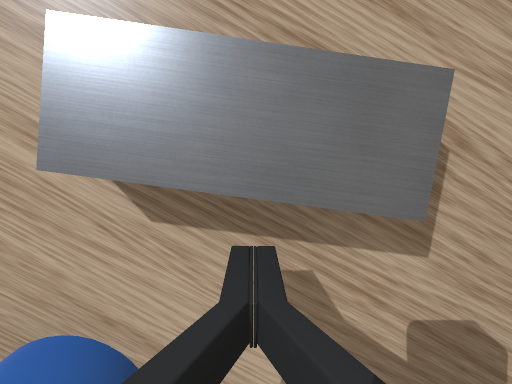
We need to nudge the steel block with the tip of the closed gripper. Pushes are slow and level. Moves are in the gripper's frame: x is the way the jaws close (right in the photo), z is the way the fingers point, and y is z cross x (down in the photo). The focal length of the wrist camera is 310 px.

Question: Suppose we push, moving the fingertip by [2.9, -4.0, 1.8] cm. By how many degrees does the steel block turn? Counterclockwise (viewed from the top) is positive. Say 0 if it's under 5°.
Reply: 27

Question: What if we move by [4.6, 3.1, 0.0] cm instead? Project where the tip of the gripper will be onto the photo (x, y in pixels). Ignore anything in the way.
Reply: [369, 325]

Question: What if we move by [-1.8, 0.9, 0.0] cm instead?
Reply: [203, 286]

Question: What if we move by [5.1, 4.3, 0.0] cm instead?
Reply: [376, 345]

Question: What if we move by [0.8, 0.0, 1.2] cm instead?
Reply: [273, 245]
